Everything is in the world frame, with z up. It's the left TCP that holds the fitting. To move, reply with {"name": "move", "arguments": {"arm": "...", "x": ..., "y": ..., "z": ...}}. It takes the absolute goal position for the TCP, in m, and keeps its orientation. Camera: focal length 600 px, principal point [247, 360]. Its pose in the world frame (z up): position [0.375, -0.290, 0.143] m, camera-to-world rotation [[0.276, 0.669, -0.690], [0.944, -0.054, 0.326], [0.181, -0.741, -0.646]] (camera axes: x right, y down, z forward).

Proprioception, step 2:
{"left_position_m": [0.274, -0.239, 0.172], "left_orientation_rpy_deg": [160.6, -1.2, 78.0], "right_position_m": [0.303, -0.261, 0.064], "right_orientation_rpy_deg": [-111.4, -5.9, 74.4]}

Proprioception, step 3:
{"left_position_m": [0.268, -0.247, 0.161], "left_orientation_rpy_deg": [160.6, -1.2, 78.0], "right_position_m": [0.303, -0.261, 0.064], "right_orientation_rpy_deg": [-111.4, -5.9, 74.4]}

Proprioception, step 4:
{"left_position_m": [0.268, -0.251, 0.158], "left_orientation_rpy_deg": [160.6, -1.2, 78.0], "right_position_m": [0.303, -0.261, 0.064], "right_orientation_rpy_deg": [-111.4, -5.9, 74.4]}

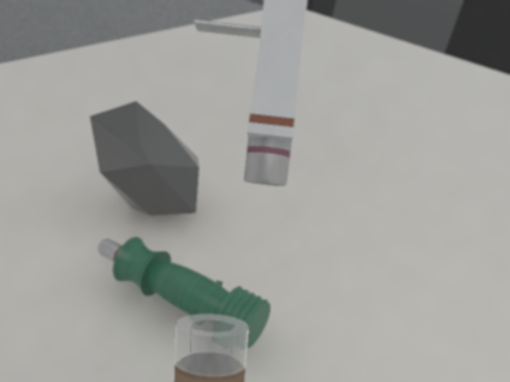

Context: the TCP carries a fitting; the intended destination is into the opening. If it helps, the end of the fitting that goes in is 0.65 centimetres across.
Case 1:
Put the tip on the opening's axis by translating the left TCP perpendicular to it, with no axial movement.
{"name": "move", "arguments": {"arm": "left", "x": 0.260, "y": -0.256, "z": 0.155}}
